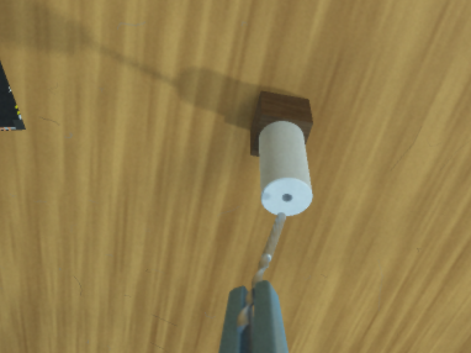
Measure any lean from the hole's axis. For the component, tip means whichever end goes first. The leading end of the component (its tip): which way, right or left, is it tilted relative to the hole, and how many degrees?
Right, 13°
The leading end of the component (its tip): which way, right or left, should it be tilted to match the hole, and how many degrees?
Left, 13°
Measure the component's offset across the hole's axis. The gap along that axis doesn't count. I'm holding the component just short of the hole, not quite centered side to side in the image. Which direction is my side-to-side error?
Leftward.
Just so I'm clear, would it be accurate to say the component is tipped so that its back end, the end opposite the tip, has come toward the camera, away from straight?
Yes
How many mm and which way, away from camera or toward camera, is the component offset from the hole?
1.2 mm away from the camera.
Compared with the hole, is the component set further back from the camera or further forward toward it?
Further back
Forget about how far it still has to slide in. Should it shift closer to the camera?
Yes
